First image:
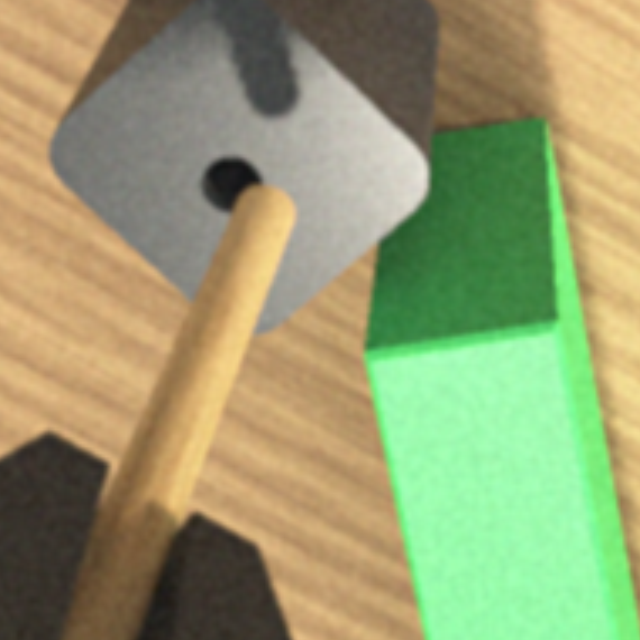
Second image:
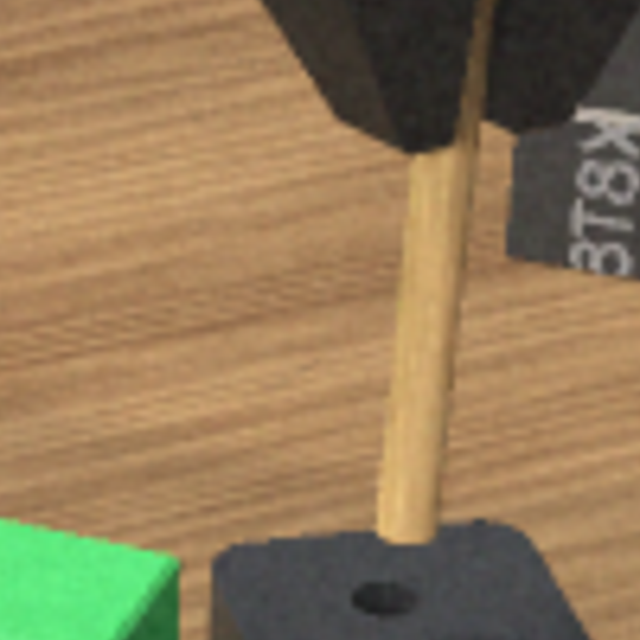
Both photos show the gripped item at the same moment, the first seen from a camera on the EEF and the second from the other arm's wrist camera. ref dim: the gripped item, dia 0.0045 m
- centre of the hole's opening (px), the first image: (232, 184)
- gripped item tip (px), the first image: (266, 210)
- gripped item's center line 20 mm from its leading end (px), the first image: (189, 395)
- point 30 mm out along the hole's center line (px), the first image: (148, 451)
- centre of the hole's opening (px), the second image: (385, 598)
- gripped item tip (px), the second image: (406, 533)
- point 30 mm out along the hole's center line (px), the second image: (410, 238)
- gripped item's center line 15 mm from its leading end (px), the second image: (425, 342)
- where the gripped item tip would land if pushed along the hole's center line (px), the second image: (398, 637)
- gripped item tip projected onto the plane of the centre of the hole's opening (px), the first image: (282, 147)
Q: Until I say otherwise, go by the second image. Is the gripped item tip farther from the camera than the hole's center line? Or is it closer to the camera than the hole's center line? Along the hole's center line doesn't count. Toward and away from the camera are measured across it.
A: closer
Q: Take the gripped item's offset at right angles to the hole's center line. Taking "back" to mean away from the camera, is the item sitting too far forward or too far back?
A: too far forward
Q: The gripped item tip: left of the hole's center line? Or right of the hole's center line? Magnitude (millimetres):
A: 1 mm right
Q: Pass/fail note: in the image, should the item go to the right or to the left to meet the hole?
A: To the left
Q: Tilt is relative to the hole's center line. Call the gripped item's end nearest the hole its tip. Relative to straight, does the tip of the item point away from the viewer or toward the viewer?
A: toward
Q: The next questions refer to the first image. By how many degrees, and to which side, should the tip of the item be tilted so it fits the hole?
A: 5° to the left
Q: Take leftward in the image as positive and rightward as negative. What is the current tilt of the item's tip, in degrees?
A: -5°
